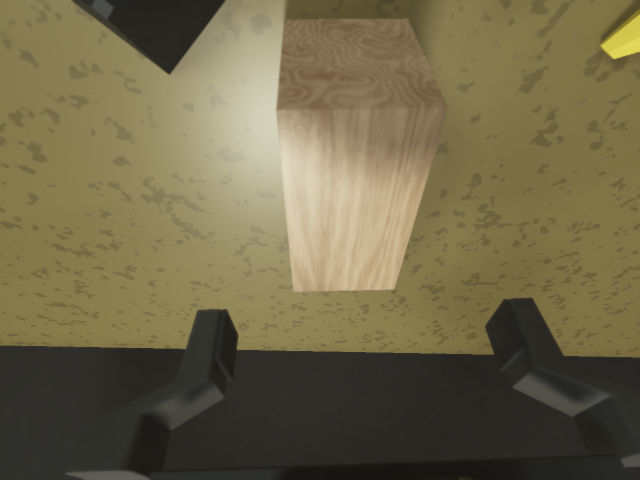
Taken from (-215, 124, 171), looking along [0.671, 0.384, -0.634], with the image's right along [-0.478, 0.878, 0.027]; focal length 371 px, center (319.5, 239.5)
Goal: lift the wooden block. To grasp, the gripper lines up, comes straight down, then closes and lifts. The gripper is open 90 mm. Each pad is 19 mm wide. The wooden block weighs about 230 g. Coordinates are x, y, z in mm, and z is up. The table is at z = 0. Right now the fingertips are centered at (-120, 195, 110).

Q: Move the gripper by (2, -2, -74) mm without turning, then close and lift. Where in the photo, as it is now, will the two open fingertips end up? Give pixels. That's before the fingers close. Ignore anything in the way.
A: (247, 180) and (436, 173)

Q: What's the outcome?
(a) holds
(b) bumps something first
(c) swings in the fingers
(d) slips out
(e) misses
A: a

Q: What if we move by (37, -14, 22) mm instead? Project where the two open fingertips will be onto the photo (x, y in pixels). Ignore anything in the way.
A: (156, 414) and (404, 405)
